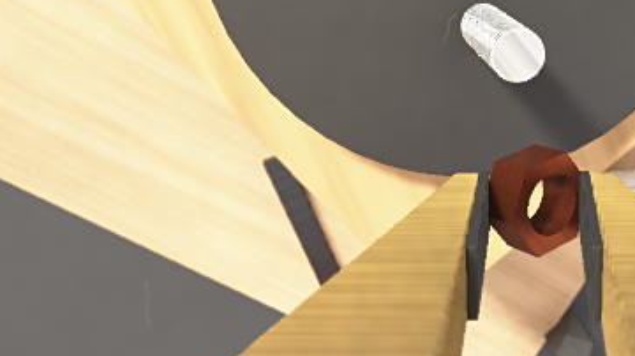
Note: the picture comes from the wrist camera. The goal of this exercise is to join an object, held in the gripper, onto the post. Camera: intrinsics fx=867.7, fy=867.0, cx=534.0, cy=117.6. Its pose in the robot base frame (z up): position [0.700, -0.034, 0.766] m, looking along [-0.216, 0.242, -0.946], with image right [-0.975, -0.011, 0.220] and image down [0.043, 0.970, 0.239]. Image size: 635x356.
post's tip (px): x=518, y=56
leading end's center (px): x=520, y=194
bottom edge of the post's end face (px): x=518, y=82
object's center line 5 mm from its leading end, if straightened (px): x=525, y=203
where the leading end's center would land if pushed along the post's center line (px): x=515, y=186
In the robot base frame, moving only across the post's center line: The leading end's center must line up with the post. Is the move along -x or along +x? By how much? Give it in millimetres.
0.6 mm -x
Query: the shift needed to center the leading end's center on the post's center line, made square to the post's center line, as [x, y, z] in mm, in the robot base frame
[-0.6, -24.0, 0.0]
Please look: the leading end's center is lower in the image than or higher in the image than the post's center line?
lower
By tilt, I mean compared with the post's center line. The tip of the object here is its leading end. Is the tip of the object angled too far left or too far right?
Too far left
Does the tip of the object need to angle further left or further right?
Further right
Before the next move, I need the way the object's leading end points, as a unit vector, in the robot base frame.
[0.48, 0.04, -0.88]
